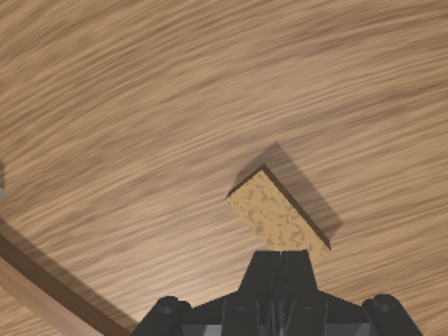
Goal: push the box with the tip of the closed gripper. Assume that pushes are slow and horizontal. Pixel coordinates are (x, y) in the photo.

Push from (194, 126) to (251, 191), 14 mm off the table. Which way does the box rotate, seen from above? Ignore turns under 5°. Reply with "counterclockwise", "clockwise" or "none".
none
